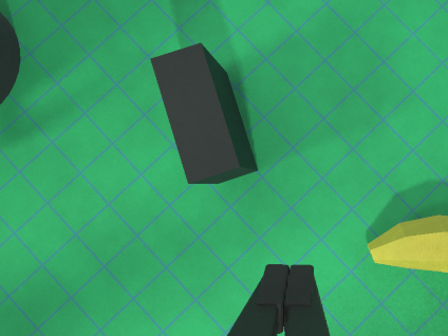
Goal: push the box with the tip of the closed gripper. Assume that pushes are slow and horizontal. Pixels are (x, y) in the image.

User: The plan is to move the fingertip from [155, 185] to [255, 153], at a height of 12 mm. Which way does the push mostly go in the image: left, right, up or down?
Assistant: right

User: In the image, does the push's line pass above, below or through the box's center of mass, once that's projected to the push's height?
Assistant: Below it

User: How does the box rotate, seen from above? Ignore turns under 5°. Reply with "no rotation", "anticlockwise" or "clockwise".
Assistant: anticlockwise
